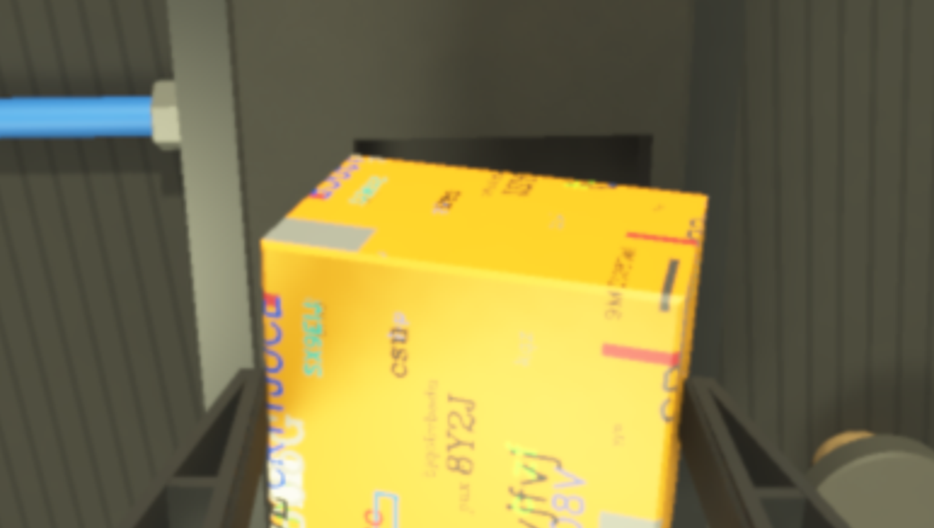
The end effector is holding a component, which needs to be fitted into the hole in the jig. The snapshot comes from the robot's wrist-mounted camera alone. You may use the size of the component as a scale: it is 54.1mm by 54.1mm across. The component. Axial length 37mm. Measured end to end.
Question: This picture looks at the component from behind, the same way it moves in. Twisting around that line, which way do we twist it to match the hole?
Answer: Counterclockwise.

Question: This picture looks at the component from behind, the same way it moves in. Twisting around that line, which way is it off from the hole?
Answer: Clockwise.

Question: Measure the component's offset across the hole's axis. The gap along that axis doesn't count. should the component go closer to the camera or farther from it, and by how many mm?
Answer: farther from the camera, 6.7 mm

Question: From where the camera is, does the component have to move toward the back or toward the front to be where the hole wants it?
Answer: back

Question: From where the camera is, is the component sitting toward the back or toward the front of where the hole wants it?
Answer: front

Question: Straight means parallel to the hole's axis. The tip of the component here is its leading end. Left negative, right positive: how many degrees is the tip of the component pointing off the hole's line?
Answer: 16°
